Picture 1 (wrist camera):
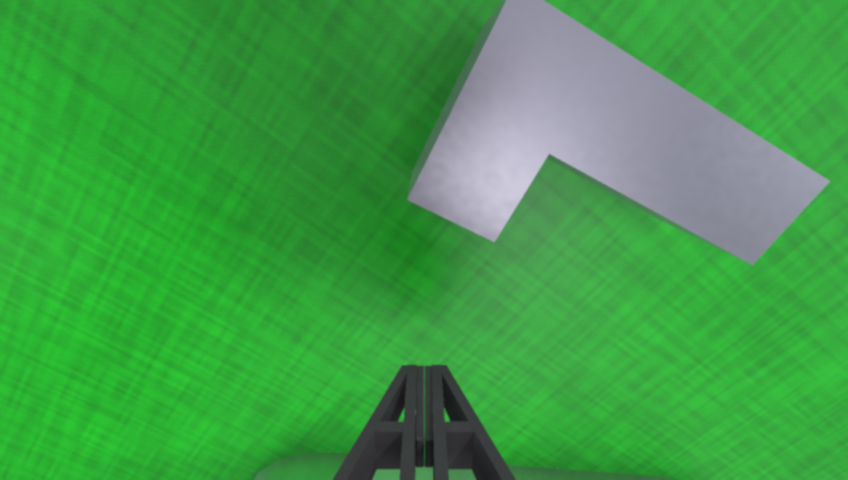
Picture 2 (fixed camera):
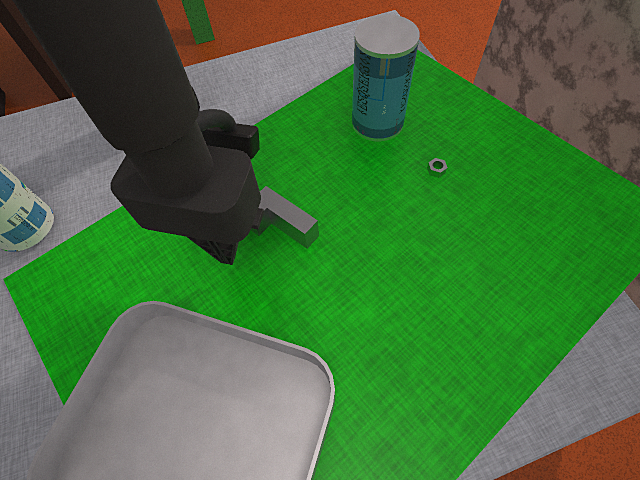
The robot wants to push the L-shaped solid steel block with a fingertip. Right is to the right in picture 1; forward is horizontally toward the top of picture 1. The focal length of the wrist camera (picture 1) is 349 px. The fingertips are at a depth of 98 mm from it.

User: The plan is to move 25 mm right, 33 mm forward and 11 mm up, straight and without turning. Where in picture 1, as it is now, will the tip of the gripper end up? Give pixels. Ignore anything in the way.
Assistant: (538, 294)

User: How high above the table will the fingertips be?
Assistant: 34 mm

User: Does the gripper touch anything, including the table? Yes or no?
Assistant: No
